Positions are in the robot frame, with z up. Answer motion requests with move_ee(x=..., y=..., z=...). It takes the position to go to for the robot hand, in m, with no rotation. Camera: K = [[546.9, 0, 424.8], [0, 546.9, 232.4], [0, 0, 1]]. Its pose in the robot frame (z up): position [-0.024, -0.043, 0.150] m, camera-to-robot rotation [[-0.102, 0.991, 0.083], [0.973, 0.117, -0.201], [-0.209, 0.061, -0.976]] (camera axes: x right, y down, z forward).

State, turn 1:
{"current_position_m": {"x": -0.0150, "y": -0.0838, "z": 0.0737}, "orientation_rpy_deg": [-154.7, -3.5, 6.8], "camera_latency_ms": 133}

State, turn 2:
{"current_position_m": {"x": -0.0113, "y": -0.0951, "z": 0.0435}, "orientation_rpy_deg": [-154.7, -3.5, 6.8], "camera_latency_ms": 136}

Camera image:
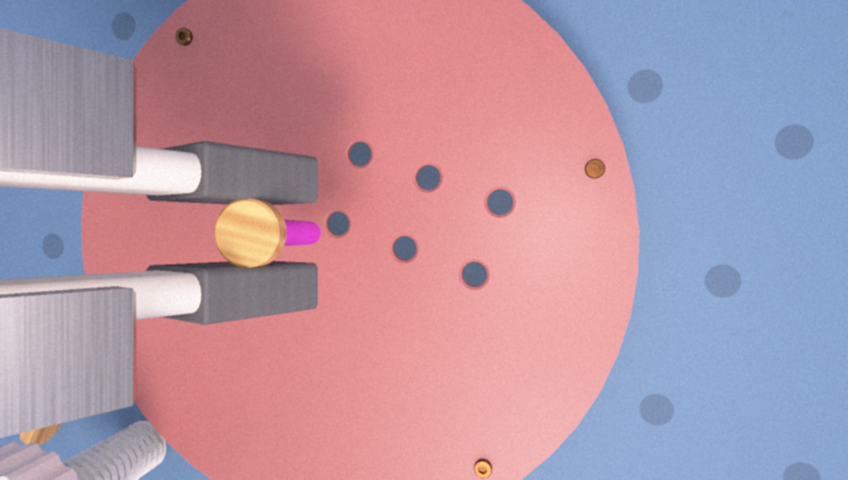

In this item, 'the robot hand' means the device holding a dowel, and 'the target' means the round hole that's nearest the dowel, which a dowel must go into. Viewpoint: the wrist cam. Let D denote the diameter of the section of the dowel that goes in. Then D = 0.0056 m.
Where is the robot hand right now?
{"x": -0.0113, "y": -0.0951, "z": 0.0435}
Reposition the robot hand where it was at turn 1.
move_ee(x=-0.0150, y=-0.0838, z=0.0737)
